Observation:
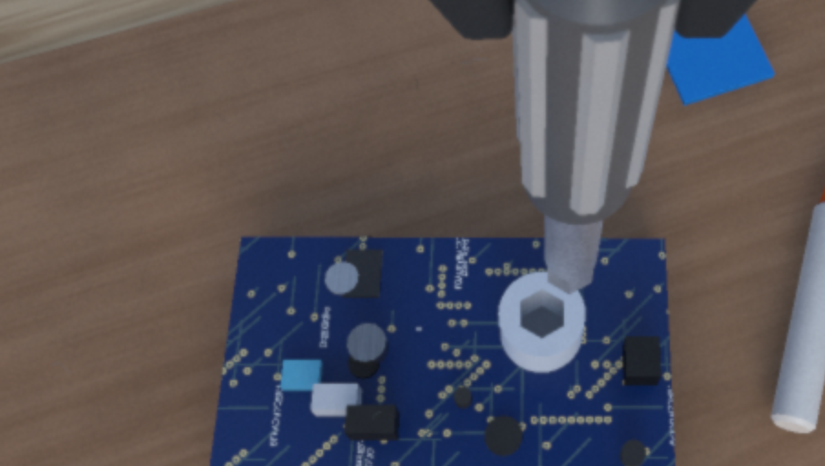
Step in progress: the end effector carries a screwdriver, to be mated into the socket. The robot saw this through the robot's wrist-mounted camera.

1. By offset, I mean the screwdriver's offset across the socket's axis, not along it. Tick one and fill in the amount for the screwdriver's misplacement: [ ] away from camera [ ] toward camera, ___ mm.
Away from camera, 6.4 mm
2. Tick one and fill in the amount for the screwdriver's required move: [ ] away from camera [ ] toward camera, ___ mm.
Toward camera, 6.4 mm
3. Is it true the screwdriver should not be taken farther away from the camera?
Yes
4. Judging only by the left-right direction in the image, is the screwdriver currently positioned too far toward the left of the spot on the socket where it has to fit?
No
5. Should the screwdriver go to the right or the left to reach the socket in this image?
The left
